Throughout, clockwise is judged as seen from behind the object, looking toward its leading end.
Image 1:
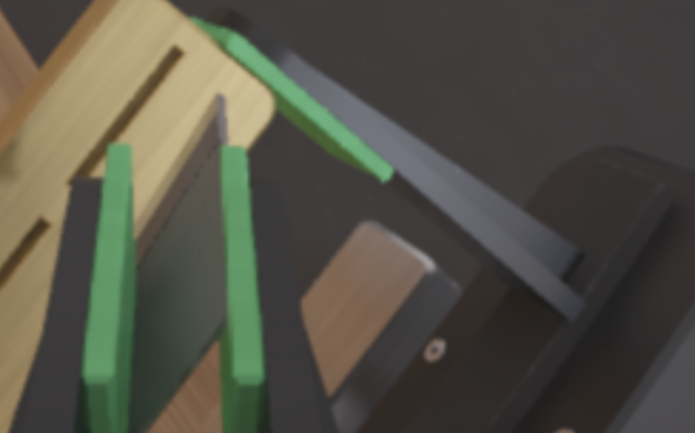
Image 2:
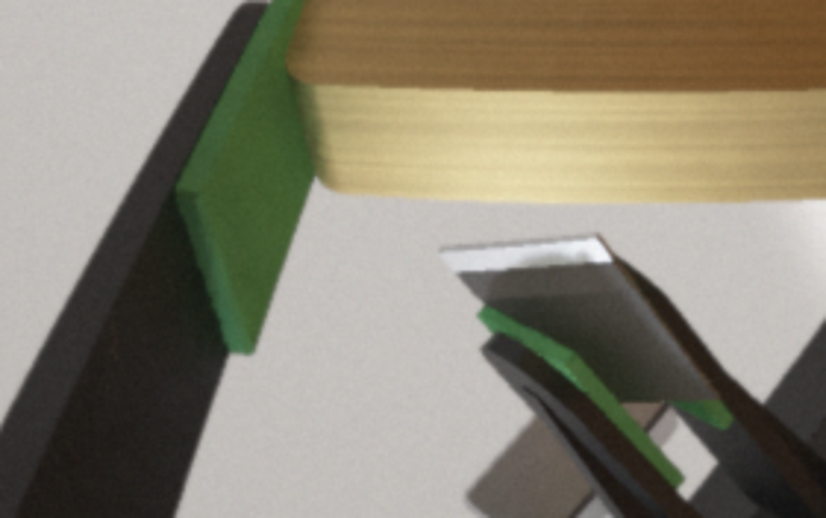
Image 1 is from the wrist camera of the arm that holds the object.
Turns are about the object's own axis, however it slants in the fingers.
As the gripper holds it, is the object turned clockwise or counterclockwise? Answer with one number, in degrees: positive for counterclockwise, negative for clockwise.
-28
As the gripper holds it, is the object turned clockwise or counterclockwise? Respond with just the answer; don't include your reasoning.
Clockwise
